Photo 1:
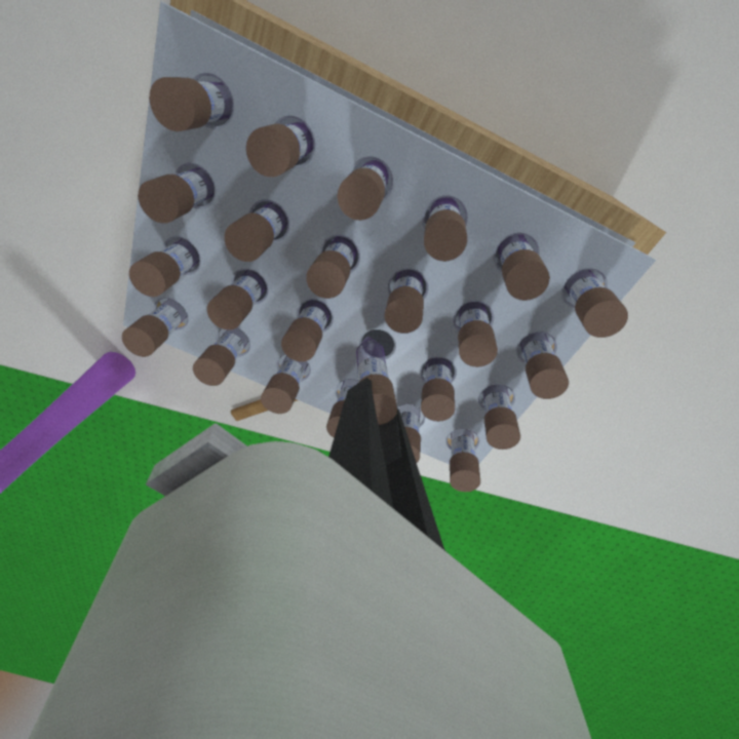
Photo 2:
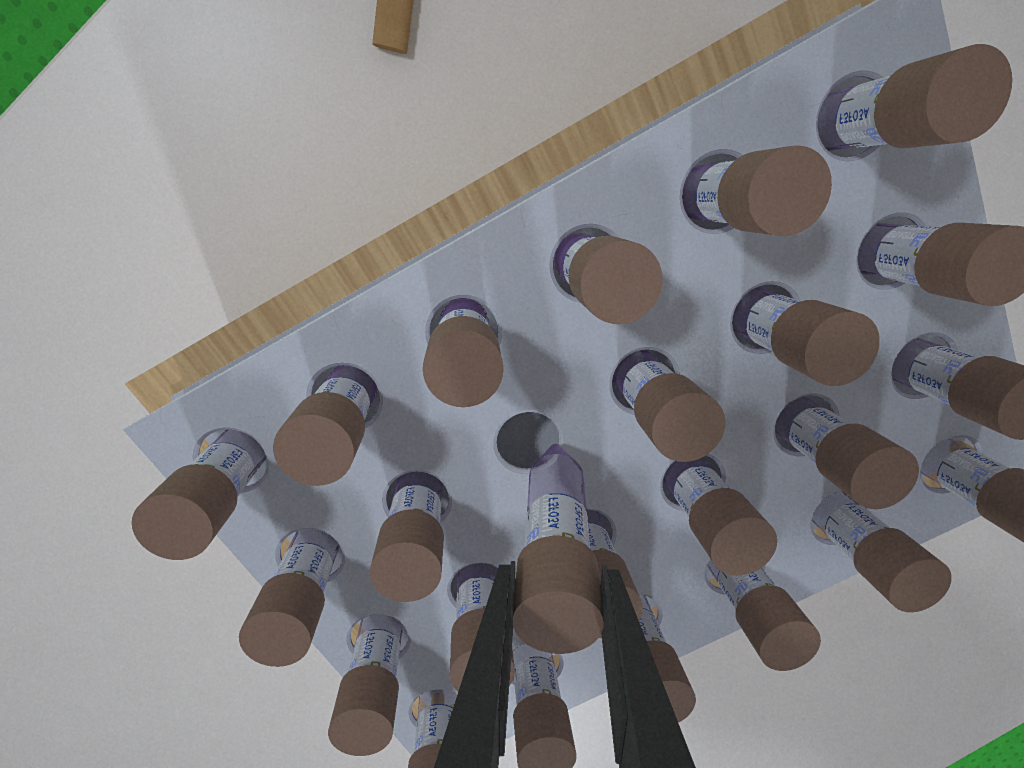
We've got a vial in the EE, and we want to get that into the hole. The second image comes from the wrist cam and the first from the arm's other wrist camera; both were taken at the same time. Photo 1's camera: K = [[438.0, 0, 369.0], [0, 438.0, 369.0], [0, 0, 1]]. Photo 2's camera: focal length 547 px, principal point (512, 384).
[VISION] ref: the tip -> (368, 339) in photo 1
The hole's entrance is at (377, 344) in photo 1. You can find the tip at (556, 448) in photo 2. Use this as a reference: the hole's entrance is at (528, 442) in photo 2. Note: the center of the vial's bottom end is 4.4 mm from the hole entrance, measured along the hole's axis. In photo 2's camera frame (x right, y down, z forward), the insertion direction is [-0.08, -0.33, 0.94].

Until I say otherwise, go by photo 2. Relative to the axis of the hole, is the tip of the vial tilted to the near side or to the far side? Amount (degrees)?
6° to the near side

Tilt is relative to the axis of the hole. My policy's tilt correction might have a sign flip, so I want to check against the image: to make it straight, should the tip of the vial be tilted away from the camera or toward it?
The tip should be tilted away from the camera.

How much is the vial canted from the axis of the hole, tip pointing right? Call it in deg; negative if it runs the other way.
10
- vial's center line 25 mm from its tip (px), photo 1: (372, 367)
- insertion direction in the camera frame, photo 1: [0.13, -0.54, 0.83]
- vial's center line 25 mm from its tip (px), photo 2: (556, 512)
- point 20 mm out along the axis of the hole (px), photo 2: (537, 479)
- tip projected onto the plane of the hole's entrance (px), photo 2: (553, 441)
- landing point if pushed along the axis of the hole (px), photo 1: (369, 335)
